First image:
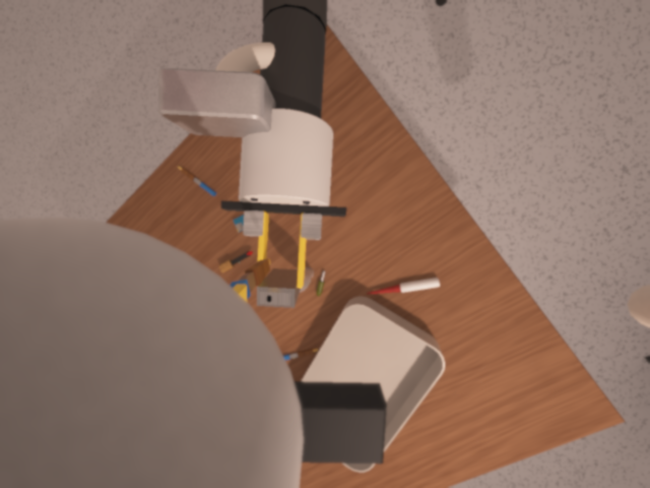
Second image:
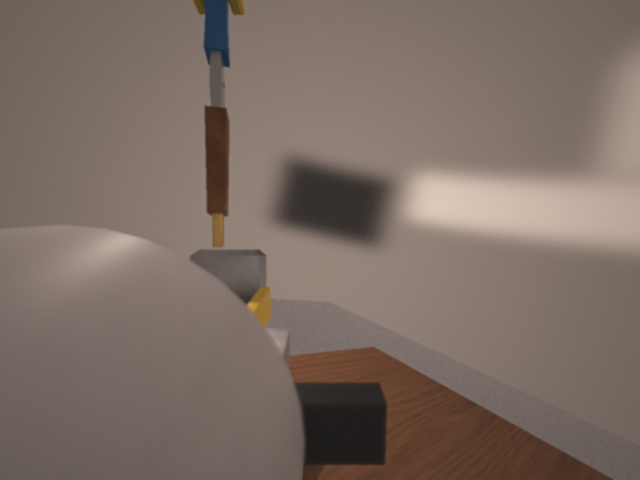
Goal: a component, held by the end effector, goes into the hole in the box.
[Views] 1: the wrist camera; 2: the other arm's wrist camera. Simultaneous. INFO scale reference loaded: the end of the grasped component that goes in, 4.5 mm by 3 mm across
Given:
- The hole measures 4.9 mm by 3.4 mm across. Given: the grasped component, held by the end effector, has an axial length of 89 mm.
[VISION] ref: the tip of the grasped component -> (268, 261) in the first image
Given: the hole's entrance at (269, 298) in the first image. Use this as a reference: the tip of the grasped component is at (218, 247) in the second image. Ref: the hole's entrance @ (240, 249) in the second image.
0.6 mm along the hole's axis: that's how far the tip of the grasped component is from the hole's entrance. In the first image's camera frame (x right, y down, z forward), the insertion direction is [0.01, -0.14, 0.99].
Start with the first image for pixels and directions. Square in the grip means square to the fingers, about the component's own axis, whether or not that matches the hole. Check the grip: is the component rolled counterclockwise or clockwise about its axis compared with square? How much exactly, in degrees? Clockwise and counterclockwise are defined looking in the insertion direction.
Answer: Unclear from this view: probably between 5 deg clockwise and 31 deg counterclockwise. A closer look or another angle would help.
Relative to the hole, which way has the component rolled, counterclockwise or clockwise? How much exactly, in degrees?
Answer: Unclear from this view: probably between 12 deg clockwise and 24 deg counterclockwise. A closer look or another angle would help.
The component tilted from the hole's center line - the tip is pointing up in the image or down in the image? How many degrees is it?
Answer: 0 deg
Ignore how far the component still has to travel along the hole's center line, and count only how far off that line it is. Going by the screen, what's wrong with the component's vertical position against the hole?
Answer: It's high
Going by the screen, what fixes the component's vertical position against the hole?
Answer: Bring it lower
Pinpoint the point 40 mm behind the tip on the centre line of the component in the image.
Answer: (251, 278)
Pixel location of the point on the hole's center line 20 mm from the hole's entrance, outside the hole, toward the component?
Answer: (261, 310)
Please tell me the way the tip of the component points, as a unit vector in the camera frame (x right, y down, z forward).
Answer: [0.00, -0.14, 0.99]
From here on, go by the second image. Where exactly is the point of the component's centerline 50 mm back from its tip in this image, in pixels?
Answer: (217, 79)
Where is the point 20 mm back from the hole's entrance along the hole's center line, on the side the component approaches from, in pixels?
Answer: (241, 198)
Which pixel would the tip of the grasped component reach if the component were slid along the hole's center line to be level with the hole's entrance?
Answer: (218, 249)
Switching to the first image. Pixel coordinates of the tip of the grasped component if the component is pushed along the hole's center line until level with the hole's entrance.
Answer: (268, 261)
